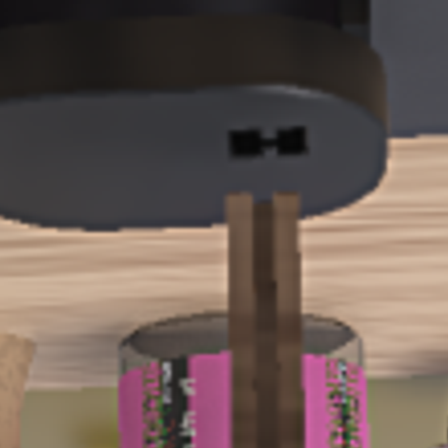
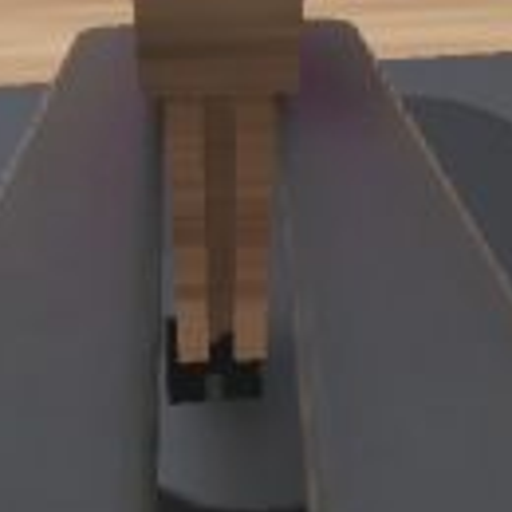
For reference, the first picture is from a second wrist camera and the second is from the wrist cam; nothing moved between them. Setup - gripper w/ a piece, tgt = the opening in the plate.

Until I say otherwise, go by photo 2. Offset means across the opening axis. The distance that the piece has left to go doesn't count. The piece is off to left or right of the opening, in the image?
Right
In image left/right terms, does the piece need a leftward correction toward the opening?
Yes
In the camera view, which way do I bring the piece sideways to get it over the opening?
To the left
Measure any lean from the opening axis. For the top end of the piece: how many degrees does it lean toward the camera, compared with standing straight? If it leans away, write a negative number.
+5°
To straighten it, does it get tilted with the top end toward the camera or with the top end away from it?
Top away
